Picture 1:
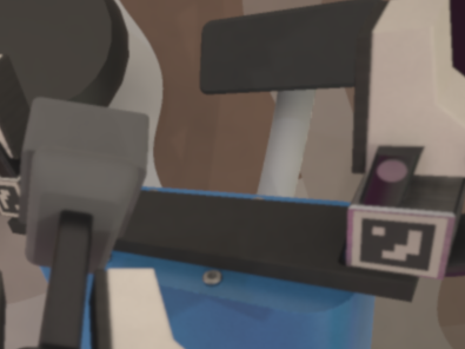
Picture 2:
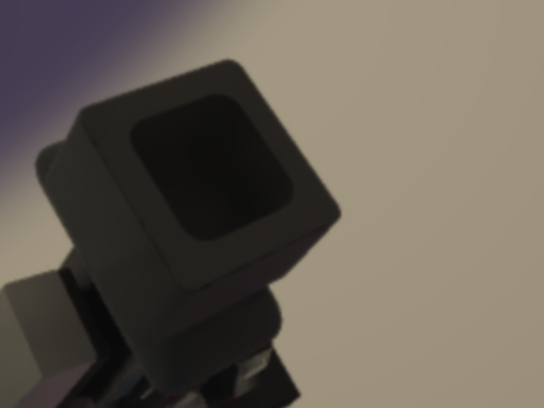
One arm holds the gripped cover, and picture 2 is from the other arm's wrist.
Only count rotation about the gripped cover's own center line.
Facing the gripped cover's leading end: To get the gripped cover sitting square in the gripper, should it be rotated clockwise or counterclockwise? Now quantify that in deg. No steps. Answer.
Clockwise, 4°
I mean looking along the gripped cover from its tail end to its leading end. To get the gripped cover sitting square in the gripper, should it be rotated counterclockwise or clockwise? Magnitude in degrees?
Counterclockwise, 4°
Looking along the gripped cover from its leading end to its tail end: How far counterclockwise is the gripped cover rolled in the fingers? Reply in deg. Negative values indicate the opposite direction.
4
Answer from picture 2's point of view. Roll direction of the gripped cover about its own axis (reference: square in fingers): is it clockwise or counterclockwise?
Counterclockwise
